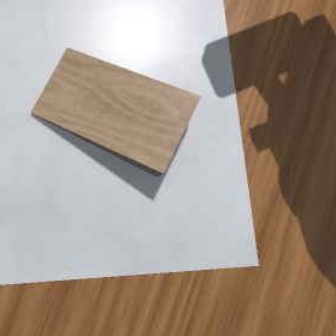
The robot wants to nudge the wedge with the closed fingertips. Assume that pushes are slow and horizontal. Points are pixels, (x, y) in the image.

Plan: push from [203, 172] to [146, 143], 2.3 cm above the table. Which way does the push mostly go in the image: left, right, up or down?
left

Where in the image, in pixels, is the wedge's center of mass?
[128, 116]

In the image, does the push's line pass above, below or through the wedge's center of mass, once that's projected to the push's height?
Below it

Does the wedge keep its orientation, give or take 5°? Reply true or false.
false
